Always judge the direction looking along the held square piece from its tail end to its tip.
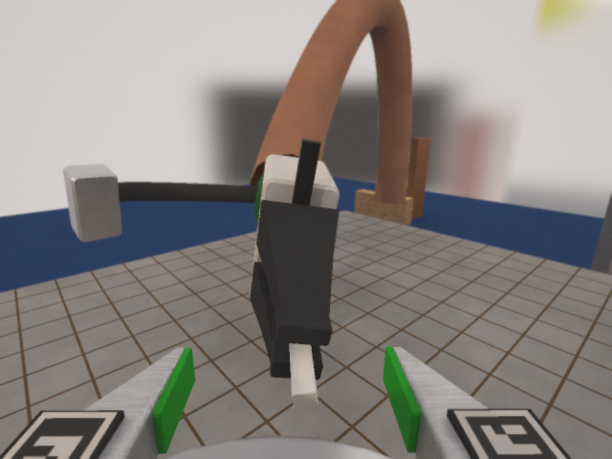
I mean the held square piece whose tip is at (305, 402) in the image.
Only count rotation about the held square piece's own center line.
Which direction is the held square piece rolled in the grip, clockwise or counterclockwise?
Clockwise
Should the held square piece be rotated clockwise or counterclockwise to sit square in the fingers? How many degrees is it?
Counterclockwise, 16°
